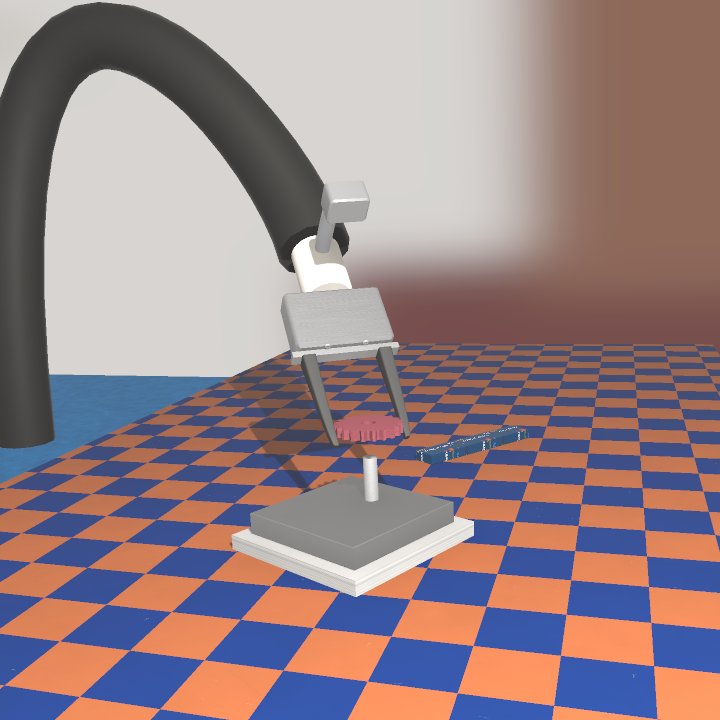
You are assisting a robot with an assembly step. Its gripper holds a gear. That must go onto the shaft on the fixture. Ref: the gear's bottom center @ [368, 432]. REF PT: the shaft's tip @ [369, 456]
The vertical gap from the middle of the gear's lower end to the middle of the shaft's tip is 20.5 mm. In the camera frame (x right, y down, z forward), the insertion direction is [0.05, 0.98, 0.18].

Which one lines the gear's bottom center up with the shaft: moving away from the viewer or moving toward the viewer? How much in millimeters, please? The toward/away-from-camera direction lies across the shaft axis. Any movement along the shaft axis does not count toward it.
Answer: Hard to tell from this view: probably between 8.0 mm toward and 4.0 mm away. A closer look or another angle would help.
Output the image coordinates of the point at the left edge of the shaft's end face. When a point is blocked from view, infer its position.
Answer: [362, 457]
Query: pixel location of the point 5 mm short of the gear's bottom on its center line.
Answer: [368, 426]
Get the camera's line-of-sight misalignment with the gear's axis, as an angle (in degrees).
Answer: 75
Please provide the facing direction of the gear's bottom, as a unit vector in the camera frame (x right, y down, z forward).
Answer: [0.05, 0.98, 0.18]
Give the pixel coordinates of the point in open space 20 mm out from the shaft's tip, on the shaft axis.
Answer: [368, 433]
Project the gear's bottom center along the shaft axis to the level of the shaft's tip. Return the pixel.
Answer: [369, 456]
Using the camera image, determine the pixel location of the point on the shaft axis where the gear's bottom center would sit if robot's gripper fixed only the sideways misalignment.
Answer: [368, 432]
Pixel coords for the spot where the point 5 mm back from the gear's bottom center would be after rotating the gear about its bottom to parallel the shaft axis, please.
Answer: [368, 426]
